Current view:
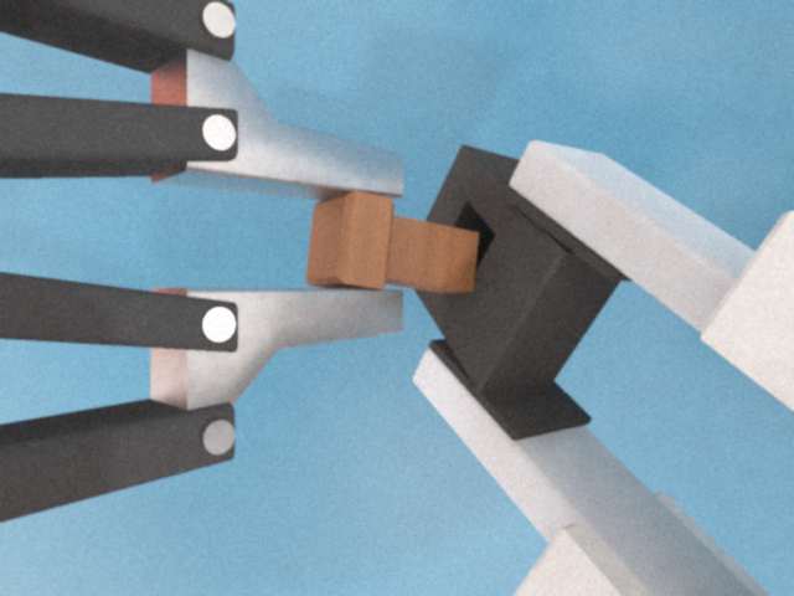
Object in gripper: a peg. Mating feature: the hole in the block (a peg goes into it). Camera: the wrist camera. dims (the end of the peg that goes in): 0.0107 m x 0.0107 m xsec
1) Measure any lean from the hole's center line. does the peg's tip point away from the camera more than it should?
no

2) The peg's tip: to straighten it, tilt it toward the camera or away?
Away, by 2°.

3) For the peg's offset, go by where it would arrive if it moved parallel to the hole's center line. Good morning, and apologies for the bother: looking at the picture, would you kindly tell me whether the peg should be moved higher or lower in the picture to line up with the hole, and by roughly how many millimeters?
Higher, by 3.9 mm

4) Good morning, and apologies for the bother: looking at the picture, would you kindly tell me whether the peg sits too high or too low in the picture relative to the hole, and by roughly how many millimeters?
Too low, by 3.9 mm

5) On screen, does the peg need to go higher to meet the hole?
Yes
